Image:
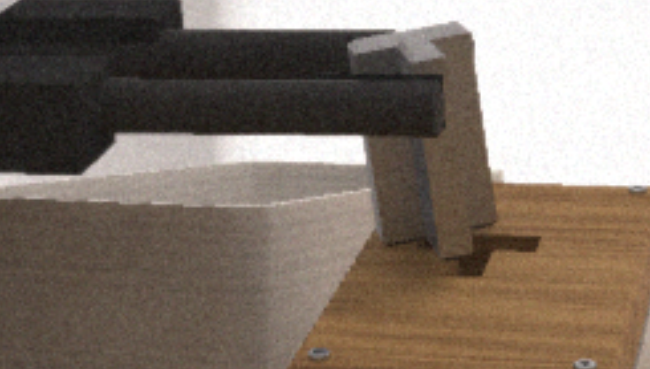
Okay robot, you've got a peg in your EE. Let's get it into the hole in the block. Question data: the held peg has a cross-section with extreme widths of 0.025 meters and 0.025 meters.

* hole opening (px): (472, 255)
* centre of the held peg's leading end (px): (445, 243)
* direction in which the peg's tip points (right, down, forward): [0.15, 0.96, 0.26]
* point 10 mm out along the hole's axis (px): (471, 210)
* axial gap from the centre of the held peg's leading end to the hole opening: 1.9 mm
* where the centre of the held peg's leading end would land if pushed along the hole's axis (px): (445, 251)

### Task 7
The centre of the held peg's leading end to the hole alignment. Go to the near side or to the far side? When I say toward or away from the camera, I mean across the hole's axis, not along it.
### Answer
near side

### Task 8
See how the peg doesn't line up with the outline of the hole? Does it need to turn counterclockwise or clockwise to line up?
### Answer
clockwise

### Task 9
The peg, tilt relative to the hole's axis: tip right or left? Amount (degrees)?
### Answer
right, 6 degrees

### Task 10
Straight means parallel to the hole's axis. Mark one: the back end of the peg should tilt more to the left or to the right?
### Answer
right
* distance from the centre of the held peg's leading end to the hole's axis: 6.4 mm
